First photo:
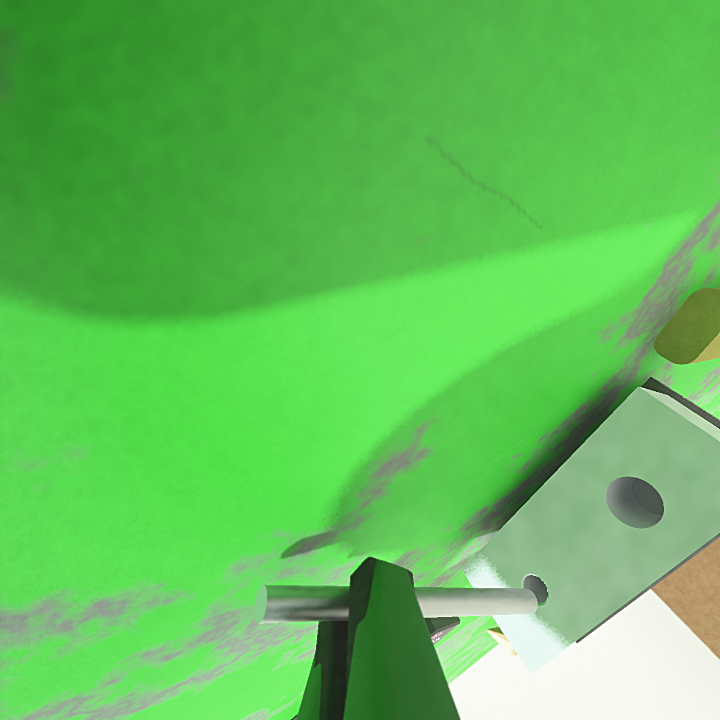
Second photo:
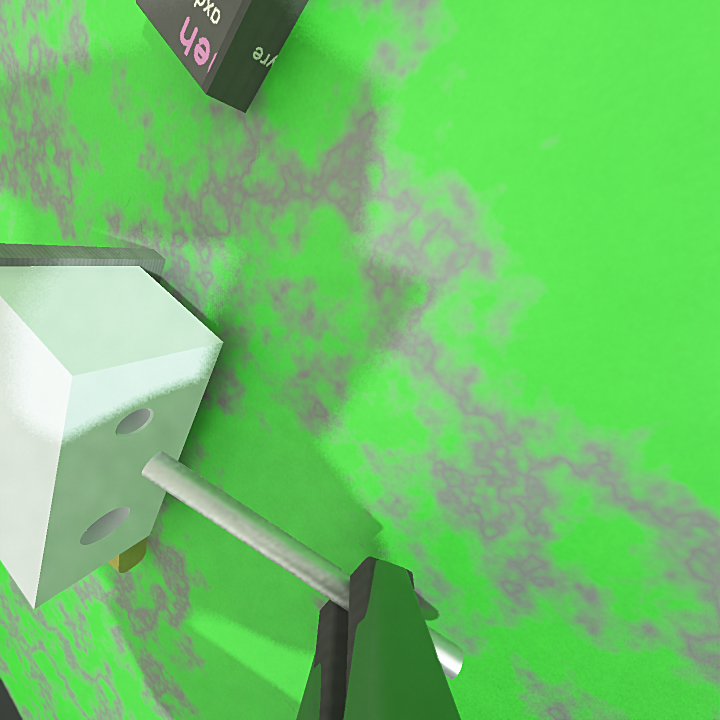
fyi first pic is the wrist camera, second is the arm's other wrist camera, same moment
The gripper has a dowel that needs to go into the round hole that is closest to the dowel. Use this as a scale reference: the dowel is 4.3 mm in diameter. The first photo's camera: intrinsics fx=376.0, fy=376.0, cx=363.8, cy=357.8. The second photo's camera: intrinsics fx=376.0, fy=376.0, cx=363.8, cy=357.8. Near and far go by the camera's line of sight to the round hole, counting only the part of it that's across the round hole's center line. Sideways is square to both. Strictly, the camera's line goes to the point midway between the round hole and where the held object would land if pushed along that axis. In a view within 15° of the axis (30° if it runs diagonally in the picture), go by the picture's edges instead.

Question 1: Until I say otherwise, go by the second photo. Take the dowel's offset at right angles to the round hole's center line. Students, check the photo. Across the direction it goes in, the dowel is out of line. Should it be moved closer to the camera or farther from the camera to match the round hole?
Closer
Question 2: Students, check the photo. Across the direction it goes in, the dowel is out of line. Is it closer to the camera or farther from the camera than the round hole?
Farther
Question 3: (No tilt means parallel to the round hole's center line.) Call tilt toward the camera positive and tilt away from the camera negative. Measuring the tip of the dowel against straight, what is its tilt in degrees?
+9°
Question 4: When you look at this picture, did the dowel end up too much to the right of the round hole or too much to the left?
left
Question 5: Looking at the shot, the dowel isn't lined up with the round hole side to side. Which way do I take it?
Right
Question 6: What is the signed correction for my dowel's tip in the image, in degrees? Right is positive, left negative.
12°
